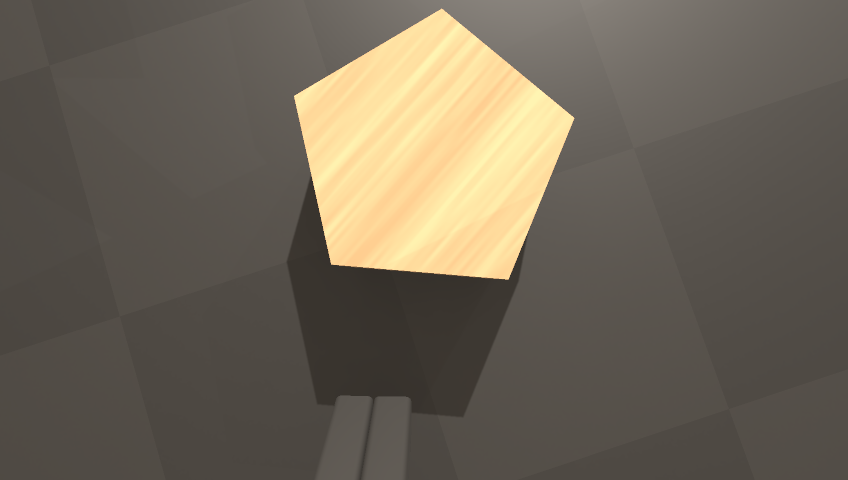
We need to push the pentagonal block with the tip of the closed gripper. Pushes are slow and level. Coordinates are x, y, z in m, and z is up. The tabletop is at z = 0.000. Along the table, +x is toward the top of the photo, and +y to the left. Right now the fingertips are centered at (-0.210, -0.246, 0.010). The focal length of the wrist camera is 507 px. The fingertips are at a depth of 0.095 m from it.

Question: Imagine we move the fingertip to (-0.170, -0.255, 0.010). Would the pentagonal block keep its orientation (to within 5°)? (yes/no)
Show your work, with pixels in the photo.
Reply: The push goes from (374, 415) to (419, 207).
In the photo, it goes mostly up.
The center of mass is at (429, 166).
The push's line passes through the center of mass.
Pushing up, through the center of mass, slides it with almost no turn.
Answer: yes

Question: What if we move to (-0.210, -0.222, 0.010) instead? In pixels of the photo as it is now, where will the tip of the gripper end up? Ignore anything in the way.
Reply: (245, 414)

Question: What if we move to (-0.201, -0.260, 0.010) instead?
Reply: (448, 370)
